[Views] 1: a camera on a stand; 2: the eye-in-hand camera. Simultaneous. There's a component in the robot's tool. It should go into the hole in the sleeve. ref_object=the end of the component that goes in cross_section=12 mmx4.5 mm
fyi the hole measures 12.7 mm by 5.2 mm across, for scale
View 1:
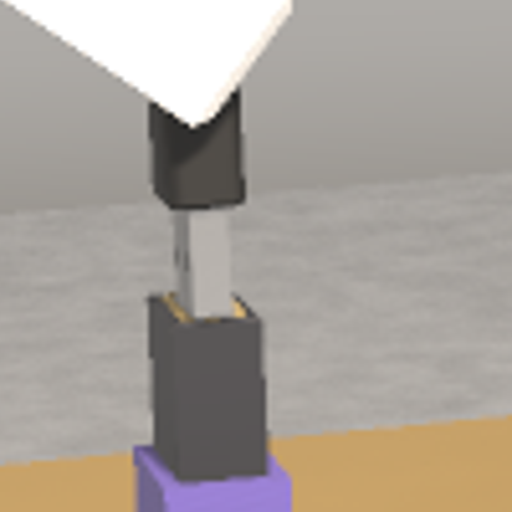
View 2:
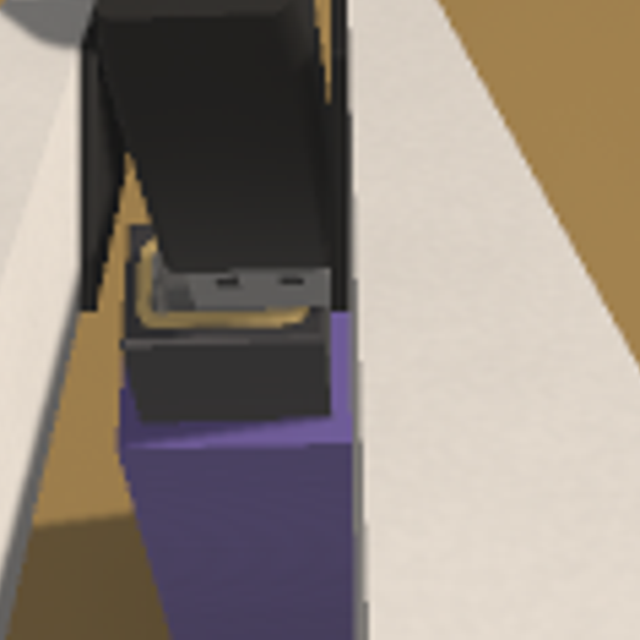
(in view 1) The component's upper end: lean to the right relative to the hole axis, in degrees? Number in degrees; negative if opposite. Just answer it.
-0.7
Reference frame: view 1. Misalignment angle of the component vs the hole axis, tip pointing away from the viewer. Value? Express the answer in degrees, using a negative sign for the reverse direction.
-2.0
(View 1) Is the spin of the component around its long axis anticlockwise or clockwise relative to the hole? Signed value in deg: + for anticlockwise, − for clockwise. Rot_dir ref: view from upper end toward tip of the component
-0.7
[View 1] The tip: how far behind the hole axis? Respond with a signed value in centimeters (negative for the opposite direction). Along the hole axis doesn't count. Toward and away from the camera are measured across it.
-0.4
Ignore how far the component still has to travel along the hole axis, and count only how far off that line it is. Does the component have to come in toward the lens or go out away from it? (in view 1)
out
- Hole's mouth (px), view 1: (203, 305)
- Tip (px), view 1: (205, 309)
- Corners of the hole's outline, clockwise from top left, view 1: (170, 296), (216, 292), (236, 315), (190, 319)
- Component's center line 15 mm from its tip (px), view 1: (197, 172)
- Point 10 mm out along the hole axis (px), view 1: (199, 215)
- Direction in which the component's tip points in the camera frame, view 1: [0.06, 1.00, 0.02]
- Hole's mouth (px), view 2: (224, 279)
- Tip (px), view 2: (266, 281)
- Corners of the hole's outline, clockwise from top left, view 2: (153, 250), (297, 246), (297, 309), (149, 313)
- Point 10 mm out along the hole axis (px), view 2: (215, 227)
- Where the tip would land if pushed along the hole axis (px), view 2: (266, 283)
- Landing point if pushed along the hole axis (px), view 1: (205, 312)
